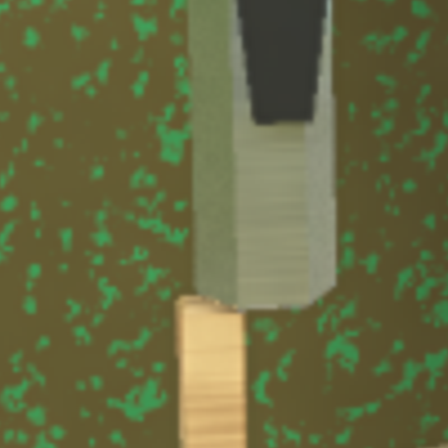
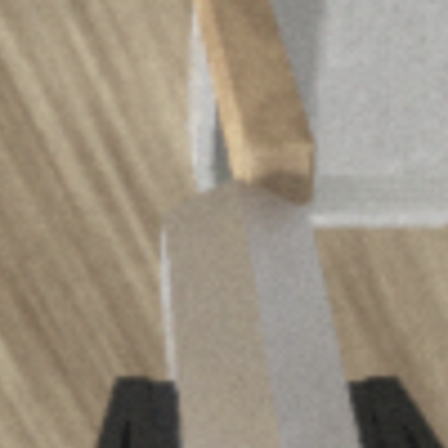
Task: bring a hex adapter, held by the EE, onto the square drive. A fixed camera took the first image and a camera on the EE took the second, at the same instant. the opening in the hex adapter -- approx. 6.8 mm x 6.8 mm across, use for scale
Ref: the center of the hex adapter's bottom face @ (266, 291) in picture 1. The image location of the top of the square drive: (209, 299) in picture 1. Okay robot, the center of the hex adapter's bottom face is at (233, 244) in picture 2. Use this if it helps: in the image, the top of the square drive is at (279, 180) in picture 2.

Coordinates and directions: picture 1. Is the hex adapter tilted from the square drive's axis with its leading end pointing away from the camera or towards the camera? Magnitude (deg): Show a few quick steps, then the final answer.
If it were straight, the hex adapter would be seen about 75° from end-on
It's seen about 73° from end-on
Its rear end leans 75 - 73 = 2° towards the camera, so its leading end points away from the camera
So: Away, 2 degrees

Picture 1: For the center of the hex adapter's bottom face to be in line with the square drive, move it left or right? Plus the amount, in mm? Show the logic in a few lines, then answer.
Leading end at (266, 291), square drive at (209, 299)
Gap along the axis ≈ 1.6 mm
Pushed straight on, it lands at (267, 306)
Its miss has a component of 57.3 px right
Scale that way ≈ 9.74 px/mm
Offset = 57.3 / 9.74 = 5.9 mm
So: Left, 5.9 mm

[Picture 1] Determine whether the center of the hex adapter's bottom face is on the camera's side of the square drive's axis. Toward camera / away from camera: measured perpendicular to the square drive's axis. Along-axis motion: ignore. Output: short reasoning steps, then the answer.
Picture 1: leading end at (266, 291), square drive at (209, 299)
Picture 2: leading end at (233, 244), square drive at (279, 180)
Let g be the gap along the axis, d the offset away from picture 1's camera, and s the offset to the right in picture 1
s ≈ 5.9 mm
In picture 1 it looks 0.7 mm out along the axis: 0.97 g + 0.25 d = 0.7
In picture 2 it looks -5.3 mm across the axis (right is positive): 0.93 d - 0.38 s = -5.3
Solving: g = 1.6 mm, d = -3.3 mm
So: Yes
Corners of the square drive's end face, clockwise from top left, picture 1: (181, 294), (232, 292), (237, 304), (186, 307)
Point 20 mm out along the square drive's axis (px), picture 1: (204, 111)
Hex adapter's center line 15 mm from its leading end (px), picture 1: (263, 151)
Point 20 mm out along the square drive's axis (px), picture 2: (317, 320)
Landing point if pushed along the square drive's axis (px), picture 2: (231, 234)
